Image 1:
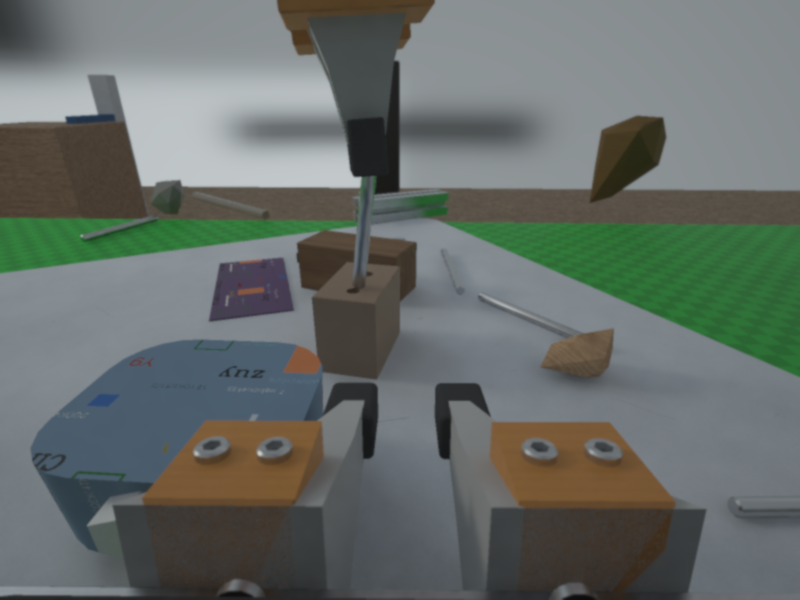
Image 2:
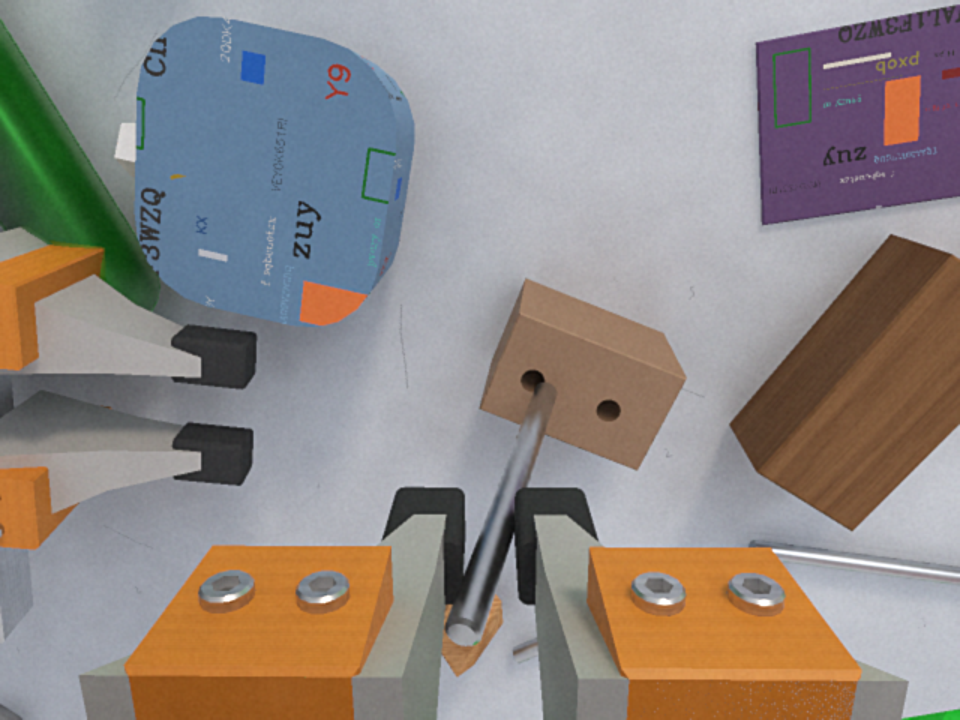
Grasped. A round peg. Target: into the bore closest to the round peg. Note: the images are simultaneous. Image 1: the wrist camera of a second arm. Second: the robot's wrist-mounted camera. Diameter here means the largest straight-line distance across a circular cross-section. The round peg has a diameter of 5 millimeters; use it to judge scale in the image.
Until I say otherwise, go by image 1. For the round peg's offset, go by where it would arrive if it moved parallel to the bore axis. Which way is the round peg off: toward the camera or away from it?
Away from the camera, 3.0 mm.
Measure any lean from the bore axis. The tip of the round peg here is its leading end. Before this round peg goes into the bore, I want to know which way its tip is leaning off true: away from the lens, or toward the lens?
Away from the lens
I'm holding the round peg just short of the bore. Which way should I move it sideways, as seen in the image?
Left.
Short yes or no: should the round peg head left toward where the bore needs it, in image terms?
Yes
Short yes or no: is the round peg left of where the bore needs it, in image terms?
No
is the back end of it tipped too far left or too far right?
right
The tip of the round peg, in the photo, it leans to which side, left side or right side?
left
